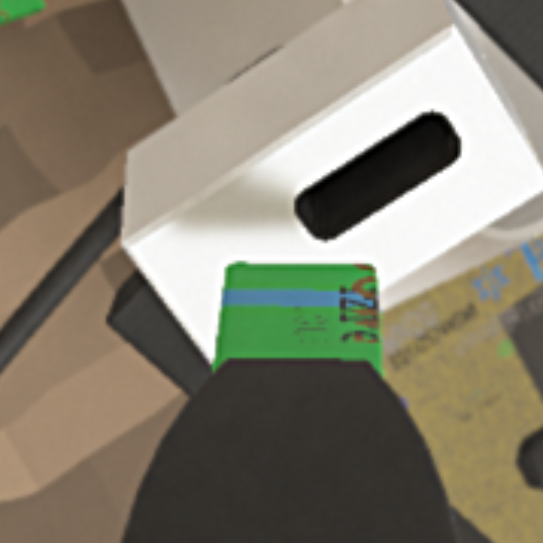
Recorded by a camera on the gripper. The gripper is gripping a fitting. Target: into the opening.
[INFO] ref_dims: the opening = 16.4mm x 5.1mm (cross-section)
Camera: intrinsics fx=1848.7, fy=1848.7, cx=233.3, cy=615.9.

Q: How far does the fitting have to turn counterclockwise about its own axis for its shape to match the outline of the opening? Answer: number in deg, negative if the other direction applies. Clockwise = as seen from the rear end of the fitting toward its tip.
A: 33.4
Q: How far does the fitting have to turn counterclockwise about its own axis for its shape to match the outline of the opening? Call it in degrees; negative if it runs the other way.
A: 33.4
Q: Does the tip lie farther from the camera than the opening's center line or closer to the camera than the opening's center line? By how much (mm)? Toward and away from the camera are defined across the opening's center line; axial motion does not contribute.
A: farther, 4.9 mm
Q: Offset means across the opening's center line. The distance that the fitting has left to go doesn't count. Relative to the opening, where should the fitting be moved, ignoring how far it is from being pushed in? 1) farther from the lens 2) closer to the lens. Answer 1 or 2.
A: 2
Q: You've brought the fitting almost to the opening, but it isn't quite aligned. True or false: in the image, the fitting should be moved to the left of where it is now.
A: False
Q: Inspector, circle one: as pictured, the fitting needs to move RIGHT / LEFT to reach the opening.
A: Right
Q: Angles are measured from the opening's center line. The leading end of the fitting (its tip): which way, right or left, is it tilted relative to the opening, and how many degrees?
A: Right, 3.9°
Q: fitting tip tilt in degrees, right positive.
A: 3.9
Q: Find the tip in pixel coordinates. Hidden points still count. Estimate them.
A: (301, 278)
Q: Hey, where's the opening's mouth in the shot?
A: (377, 177)
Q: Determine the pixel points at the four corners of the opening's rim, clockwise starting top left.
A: (294, 201), (436, 110), (462, 152), (321, 241)
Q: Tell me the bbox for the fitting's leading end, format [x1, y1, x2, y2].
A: [228, 261, 374, 294]
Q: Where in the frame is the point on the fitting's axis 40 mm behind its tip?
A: (293, 481)
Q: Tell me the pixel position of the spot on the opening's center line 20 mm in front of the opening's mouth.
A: (397, 255)
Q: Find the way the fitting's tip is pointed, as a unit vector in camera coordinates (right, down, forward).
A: [0.05, -0.55, 0.83]
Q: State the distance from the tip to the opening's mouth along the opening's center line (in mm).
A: 9.0 mm
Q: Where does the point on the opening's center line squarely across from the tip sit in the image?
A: (386, 210)
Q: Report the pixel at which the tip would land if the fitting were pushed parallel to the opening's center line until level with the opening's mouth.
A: (296, 242)
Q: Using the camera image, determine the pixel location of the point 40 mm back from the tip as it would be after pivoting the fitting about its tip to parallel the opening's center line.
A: (328, 480)
